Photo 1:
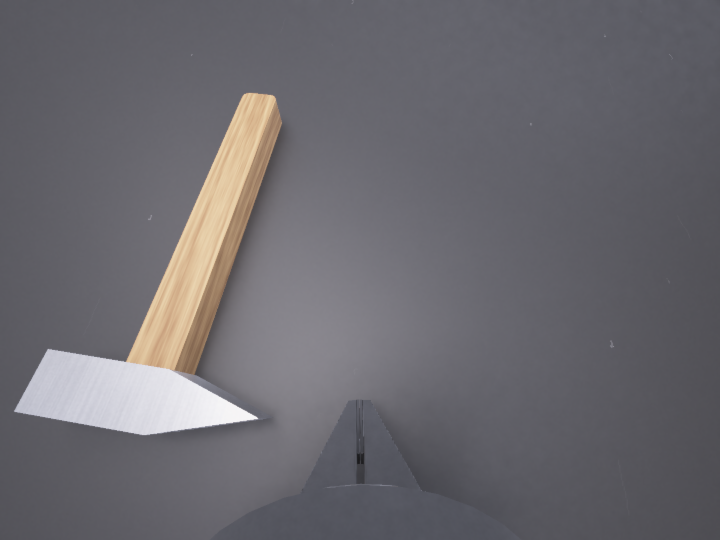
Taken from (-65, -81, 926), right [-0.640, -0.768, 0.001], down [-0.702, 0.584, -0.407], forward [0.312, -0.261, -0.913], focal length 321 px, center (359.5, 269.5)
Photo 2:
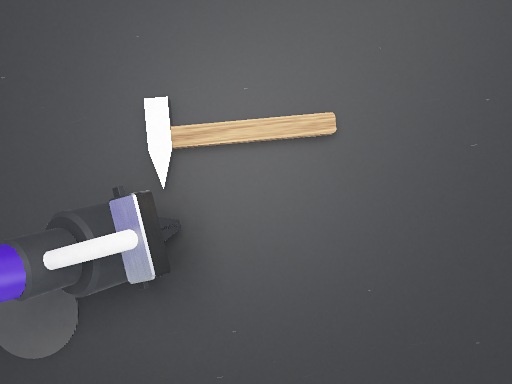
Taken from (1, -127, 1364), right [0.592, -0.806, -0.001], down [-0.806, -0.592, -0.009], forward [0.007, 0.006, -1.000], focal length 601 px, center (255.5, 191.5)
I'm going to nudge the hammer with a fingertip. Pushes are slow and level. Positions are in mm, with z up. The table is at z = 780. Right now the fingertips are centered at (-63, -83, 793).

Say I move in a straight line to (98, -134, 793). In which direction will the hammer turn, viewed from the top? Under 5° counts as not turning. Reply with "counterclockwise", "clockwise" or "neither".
counterclockwise

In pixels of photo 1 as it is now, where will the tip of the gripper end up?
(249, 112)

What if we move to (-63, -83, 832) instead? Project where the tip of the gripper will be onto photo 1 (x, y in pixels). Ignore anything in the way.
(359, 400)
